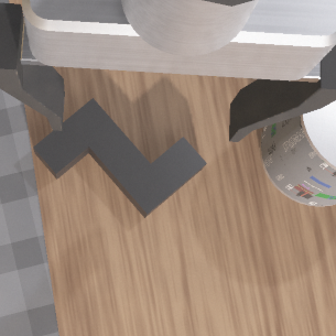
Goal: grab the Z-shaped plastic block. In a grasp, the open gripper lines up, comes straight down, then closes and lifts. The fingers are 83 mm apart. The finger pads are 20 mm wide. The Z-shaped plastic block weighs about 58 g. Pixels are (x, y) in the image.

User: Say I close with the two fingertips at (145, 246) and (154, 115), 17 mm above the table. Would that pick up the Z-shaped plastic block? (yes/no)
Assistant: yes
